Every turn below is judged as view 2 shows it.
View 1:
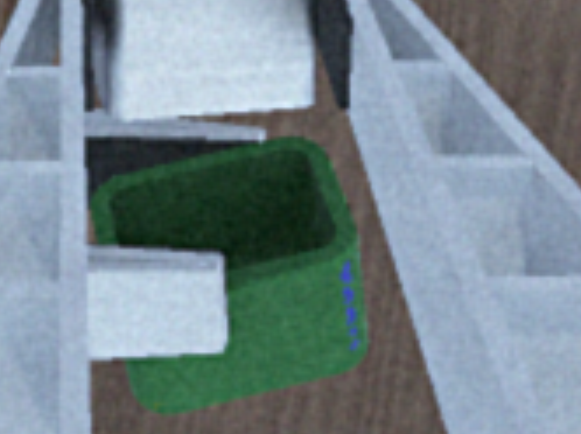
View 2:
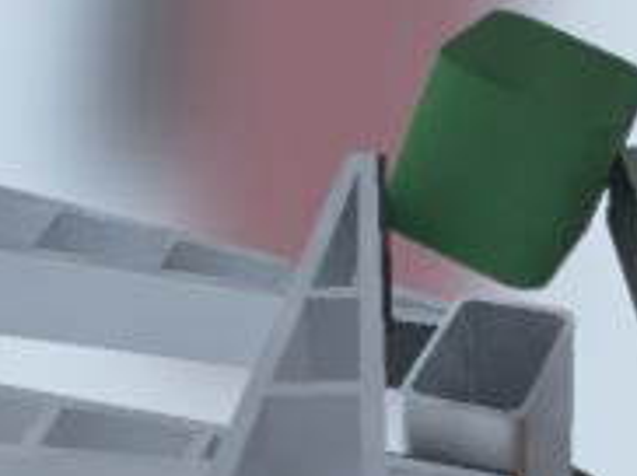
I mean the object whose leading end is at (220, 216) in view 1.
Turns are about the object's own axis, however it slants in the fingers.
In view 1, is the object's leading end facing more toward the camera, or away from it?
toward
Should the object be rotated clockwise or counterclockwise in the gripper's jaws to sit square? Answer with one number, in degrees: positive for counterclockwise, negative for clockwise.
22
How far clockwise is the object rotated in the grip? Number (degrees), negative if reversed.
22
